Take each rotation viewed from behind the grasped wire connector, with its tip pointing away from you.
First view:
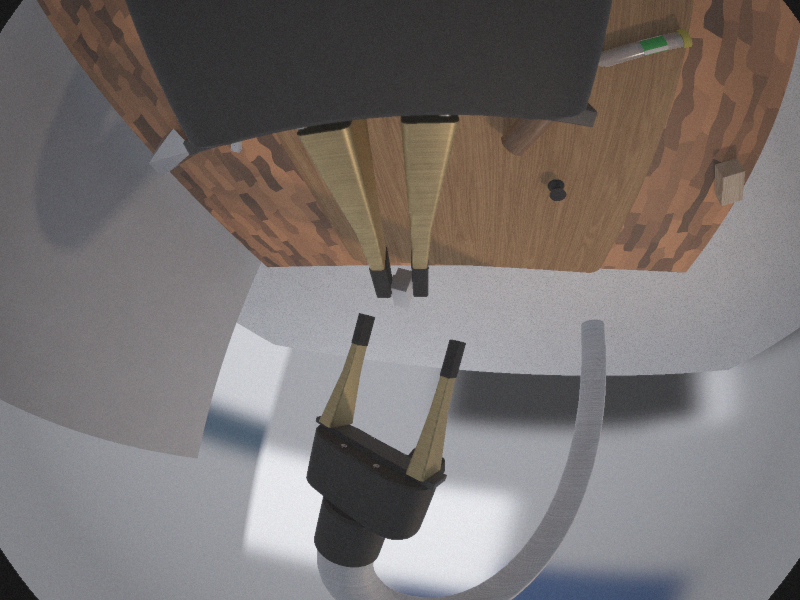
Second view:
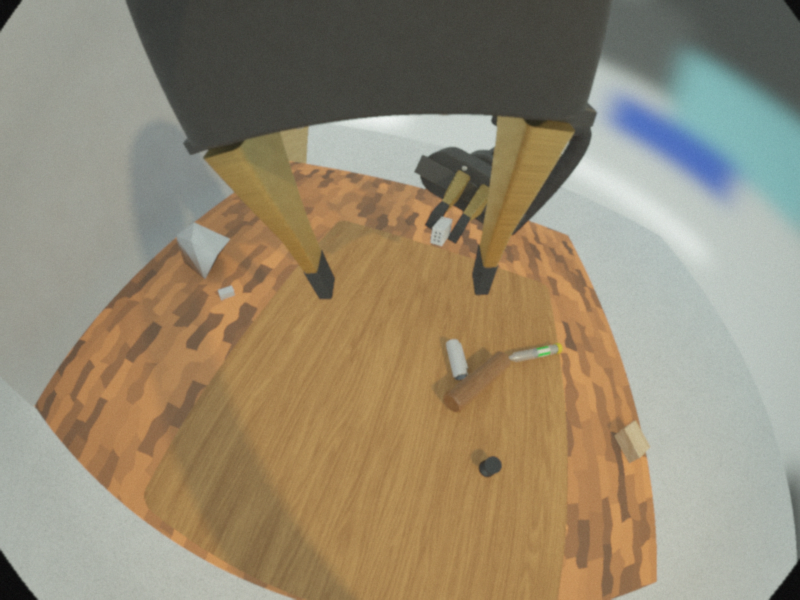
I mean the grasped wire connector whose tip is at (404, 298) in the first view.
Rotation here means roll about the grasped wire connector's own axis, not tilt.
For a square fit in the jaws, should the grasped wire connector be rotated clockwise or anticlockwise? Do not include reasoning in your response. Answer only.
Anticlockwise
